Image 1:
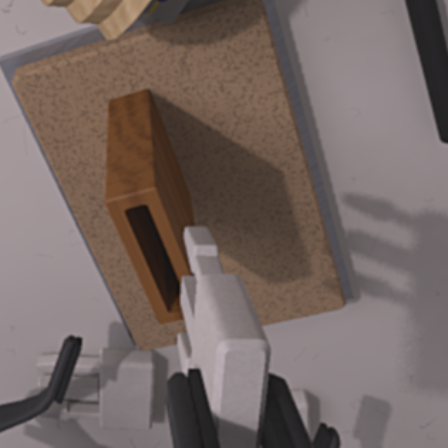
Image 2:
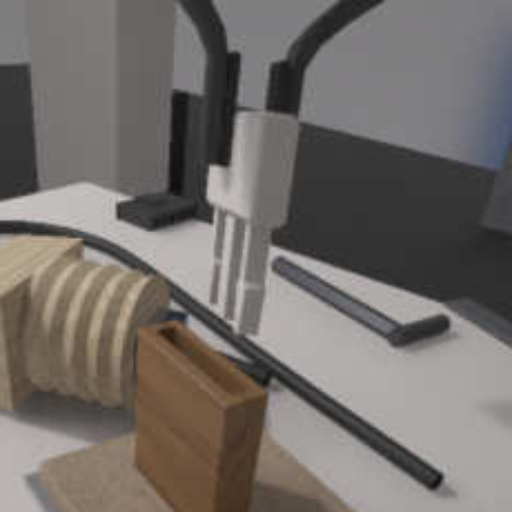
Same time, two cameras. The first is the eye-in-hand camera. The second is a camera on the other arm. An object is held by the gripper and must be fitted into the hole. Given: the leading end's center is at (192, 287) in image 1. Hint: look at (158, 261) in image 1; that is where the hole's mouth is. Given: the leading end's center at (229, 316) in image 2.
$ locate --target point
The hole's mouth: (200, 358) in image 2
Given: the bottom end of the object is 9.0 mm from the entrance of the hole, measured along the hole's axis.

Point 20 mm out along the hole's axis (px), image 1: (163, 337)
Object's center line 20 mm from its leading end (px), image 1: (211, 356)
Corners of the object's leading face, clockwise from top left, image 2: (205, 300), (223, 301), (258, 335), (236, 334)
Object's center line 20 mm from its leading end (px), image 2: (241, 218)
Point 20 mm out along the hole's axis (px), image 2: (208, 270)
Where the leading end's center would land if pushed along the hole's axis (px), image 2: (225, 353)
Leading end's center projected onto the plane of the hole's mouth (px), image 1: (188, 256)
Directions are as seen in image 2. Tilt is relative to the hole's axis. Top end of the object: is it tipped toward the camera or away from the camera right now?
away
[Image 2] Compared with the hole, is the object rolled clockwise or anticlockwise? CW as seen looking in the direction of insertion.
Clockwise
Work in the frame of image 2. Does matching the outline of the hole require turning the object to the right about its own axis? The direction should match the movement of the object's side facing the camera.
Yes
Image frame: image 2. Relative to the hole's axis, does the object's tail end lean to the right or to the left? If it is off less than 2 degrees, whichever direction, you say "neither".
neither
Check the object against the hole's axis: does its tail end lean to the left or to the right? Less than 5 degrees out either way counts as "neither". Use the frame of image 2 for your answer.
neither
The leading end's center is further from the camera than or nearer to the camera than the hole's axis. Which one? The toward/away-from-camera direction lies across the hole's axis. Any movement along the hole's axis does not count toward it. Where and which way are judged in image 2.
Further
